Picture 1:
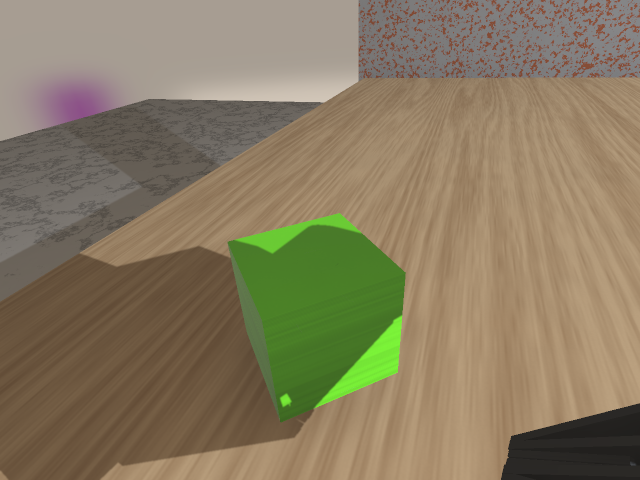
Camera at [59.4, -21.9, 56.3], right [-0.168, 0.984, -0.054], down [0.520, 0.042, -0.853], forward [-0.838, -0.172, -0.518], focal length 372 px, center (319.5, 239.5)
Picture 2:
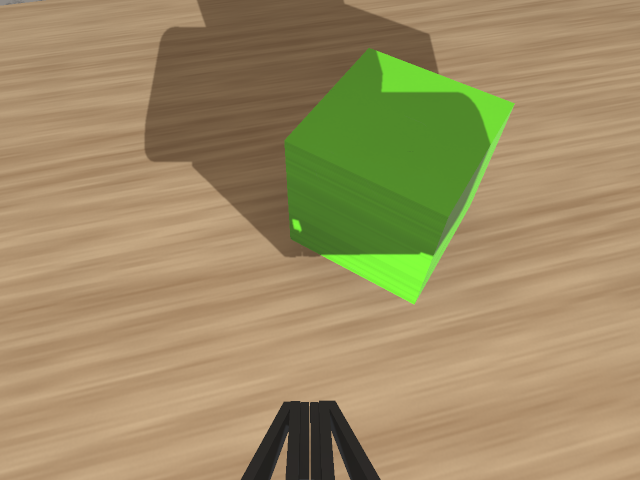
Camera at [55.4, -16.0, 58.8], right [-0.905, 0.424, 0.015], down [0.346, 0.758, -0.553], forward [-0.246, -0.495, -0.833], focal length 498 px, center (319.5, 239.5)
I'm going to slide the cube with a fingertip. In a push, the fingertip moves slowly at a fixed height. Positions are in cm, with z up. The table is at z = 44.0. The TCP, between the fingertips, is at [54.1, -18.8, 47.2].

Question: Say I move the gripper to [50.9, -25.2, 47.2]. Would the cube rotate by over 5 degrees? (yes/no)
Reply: yes

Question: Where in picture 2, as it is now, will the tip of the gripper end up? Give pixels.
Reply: [317, 173]

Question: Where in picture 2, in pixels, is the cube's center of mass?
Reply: [391, 177]

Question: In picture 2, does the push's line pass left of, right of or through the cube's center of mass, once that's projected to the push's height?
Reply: Left of it

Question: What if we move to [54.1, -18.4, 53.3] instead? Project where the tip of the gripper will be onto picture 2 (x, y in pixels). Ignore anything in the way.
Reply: [323, 307]
